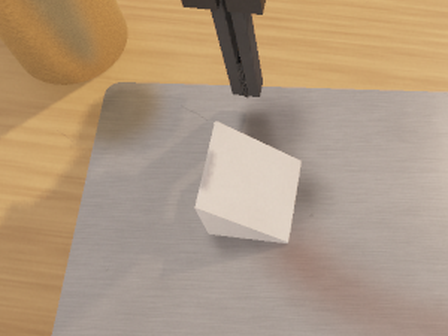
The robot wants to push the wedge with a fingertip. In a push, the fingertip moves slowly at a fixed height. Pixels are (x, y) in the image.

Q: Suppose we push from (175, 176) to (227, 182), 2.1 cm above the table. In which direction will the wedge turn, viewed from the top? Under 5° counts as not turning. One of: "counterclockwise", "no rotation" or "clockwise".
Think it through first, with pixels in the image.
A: In the image, it goes mostly right.
The center of mass is at (242, 186). Projected to the push's height, it's at (240, 182).
The push's line passes through the center of mass.
Pushing right, through the center of mass, slides it with almost no turn.
Answer: no rotation
